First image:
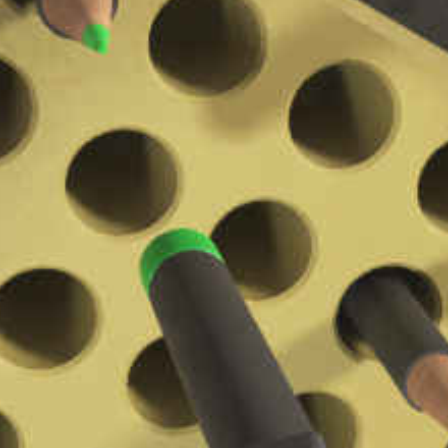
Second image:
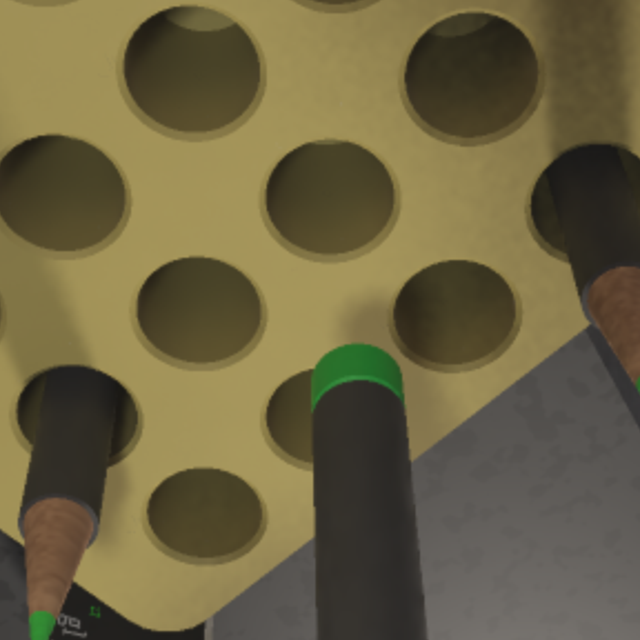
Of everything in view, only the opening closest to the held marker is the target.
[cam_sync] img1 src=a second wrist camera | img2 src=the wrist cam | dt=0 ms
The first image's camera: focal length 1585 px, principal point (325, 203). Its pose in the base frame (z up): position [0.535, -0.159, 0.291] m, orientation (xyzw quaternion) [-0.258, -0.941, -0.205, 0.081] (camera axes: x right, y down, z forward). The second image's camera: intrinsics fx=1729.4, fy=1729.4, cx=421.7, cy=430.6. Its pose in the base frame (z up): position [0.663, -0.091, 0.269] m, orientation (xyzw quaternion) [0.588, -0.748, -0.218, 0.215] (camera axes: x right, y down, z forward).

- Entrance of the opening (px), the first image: (122, 185)
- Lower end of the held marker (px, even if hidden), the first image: (178, 263)
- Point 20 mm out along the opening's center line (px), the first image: (141, 229)
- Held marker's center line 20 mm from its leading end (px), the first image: (206, 323)
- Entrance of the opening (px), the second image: (330, 201)
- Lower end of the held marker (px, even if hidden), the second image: (356, 377)
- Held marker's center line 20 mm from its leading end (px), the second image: (362, 474)
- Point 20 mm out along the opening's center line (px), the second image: (333, 272)
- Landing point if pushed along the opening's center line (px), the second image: (346, 217)
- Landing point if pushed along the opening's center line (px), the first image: (133, 167)
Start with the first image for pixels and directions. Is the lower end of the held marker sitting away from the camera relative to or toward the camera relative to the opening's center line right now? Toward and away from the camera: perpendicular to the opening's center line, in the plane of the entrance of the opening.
Toward
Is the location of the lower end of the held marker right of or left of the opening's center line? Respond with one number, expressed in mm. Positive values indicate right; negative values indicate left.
2.8
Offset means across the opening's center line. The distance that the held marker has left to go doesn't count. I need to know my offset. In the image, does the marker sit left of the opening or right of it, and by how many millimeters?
Right of it, 2.8 mm
